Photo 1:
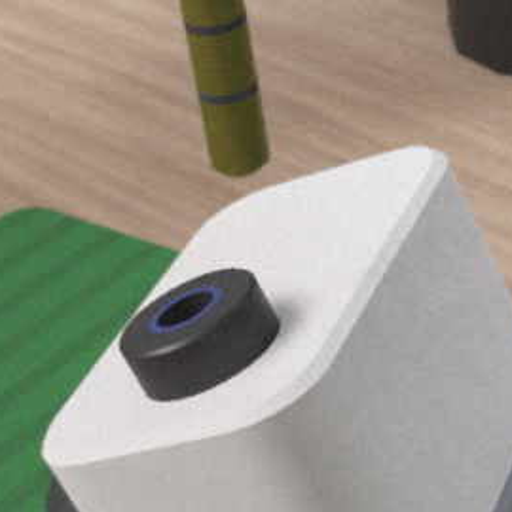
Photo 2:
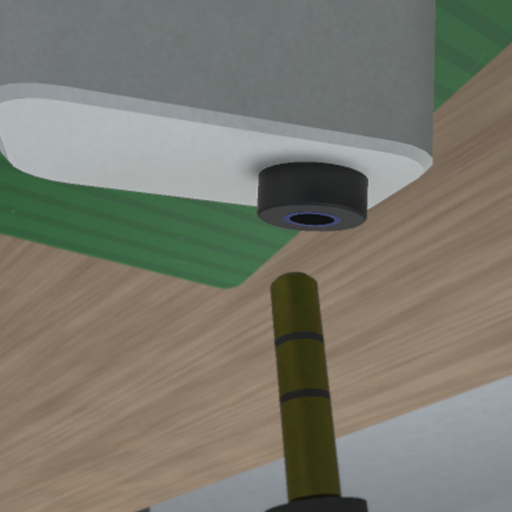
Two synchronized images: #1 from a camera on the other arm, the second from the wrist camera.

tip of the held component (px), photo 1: [242, 167]
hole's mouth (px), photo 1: [185, 309]
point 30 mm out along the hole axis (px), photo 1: [46, 65]
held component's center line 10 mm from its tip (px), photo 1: [226, 80]
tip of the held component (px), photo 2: [293, 279]
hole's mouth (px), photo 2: [312, 219]
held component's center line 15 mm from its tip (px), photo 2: [303, 385]
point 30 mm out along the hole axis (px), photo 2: [304, 416]
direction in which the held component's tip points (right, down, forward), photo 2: [-0.11, -0.90, 0.41]
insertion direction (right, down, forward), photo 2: [0.03, -0.99, 0.11]
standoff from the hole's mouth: 11.5 mm
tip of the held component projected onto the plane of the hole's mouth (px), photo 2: [296, 195]
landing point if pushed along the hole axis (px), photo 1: [290, 258]

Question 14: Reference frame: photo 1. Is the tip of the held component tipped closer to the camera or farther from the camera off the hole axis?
farther

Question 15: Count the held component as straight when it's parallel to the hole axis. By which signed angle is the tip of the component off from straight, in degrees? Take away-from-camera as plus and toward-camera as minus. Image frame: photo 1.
+13°

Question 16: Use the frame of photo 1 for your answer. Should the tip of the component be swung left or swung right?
It should be swung right.

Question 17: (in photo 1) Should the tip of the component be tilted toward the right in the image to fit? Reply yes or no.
yes

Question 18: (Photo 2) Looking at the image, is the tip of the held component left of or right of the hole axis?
left

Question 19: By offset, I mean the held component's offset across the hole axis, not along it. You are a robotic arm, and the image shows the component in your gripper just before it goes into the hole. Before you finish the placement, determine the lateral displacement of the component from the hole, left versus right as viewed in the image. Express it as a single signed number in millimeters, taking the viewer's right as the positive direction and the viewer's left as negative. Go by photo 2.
-2.3 mm
